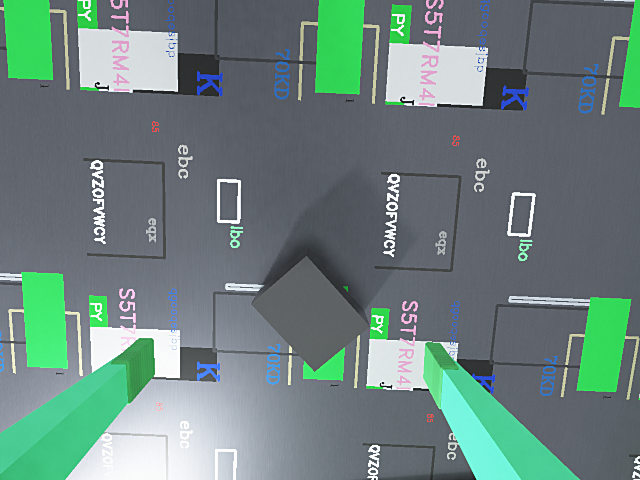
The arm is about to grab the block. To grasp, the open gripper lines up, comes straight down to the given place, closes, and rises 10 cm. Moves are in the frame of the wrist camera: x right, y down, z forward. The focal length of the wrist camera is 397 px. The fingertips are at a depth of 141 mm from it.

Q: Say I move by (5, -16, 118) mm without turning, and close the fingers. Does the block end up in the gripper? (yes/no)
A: no

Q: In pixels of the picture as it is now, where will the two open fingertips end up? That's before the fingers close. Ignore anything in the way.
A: (238, 278) and (384, 280)

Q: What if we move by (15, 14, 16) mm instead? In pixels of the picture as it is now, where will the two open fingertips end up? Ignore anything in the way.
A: (210, 379) and (450, 383)

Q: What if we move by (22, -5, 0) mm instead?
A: (217, 342) and (485, 346)
